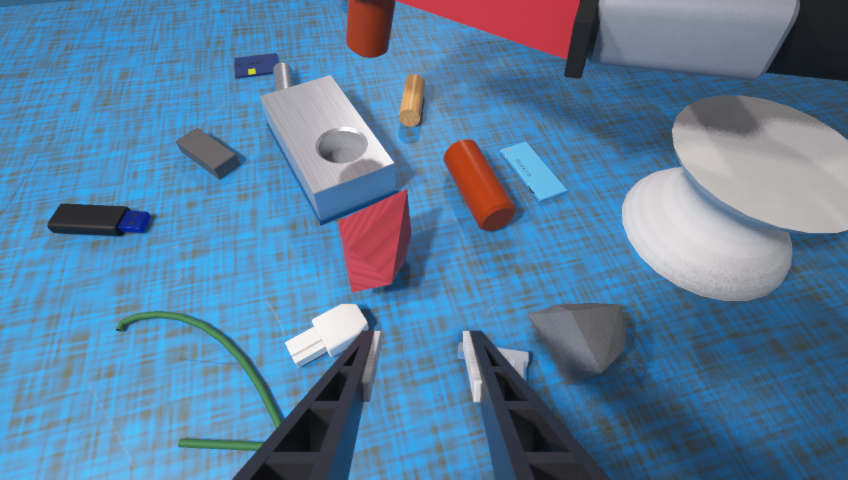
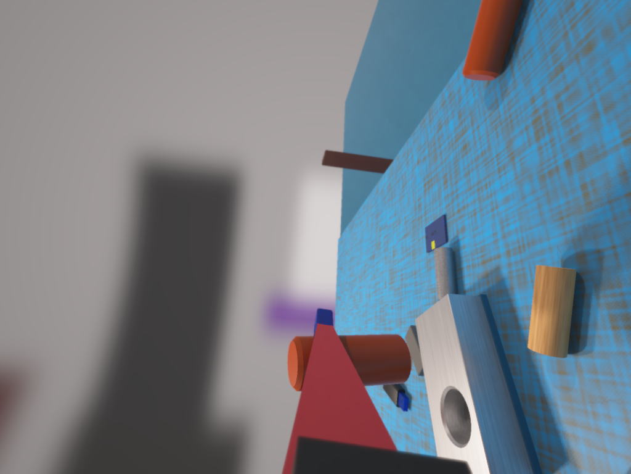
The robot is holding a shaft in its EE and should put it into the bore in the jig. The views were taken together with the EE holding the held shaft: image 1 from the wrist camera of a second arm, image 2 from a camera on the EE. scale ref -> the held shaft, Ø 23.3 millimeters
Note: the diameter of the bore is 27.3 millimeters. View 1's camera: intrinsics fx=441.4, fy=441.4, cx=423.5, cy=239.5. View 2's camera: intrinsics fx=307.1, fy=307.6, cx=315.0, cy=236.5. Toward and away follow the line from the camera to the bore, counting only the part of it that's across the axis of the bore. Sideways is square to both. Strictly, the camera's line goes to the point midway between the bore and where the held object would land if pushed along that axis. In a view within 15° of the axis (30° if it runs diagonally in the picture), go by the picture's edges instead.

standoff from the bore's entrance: 0.0407 m
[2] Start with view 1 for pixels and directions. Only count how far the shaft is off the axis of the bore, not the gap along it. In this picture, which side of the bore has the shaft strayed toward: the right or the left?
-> It has strayed toward the right.
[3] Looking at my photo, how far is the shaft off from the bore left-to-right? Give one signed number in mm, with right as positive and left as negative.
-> +20.6 mm
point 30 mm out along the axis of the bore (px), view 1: [334, 101]
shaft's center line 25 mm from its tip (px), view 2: [356, 360]
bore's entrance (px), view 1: [341, 144]
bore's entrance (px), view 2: [454, 415]
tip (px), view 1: [367, 46]
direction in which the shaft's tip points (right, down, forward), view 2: [0.95, 0.07, 0.30]
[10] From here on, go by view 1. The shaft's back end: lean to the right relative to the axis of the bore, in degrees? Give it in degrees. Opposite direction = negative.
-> 10
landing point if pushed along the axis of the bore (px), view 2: [474, 362]
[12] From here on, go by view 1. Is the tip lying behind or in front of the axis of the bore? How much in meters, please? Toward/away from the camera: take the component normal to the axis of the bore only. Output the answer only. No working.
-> 0.0310 m behind
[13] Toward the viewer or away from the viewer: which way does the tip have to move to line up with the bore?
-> toward
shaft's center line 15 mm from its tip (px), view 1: [369, 21]
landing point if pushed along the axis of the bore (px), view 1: [372, 107]
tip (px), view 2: [400, 357]
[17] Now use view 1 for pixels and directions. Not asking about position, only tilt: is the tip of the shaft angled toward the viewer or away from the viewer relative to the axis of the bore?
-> away
